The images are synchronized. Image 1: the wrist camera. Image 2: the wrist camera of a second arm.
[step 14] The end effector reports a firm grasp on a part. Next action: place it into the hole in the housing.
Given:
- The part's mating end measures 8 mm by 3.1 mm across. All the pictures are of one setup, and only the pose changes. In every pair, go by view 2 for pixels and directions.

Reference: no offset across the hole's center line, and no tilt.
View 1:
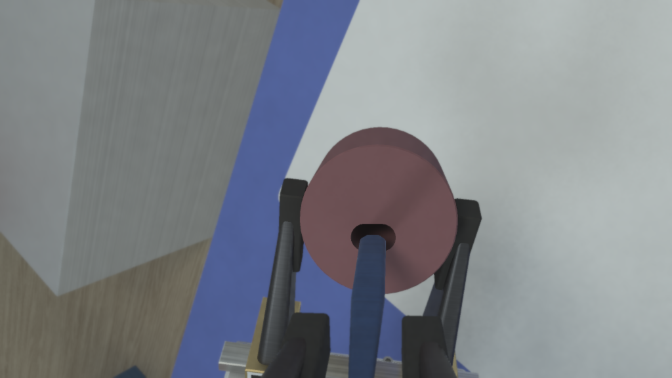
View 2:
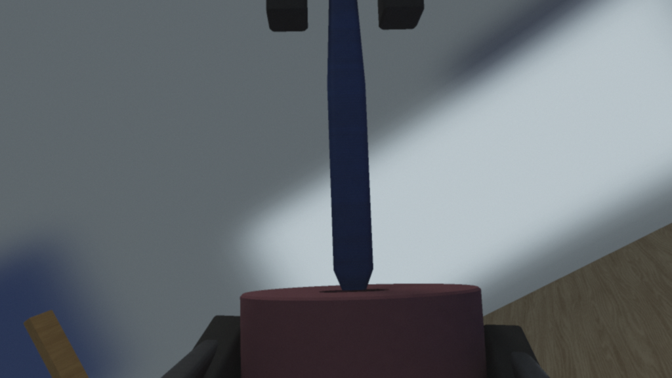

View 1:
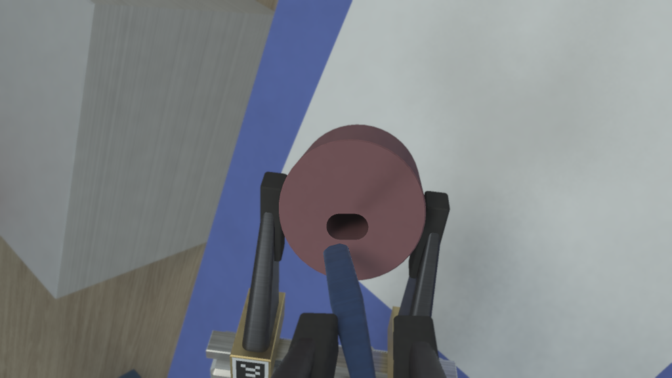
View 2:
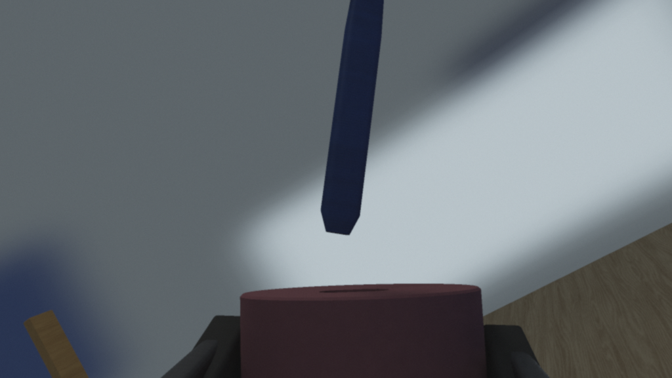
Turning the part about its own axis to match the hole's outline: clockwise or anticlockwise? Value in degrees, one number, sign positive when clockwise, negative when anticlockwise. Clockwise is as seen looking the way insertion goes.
12.5

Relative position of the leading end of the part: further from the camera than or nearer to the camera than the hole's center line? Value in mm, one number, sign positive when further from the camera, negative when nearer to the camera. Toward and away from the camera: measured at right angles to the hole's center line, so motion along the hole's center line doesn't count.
-3.3

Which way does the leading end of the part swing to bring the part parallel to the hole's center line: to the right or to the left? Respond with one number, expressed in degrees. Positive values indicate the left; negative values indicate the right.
-9.2

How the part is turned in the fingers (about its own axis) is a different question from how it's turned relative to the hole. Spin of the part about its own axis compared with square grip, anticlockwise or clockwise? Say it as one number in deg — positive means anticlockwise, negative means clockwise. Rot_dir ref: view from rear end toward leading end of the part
12.8
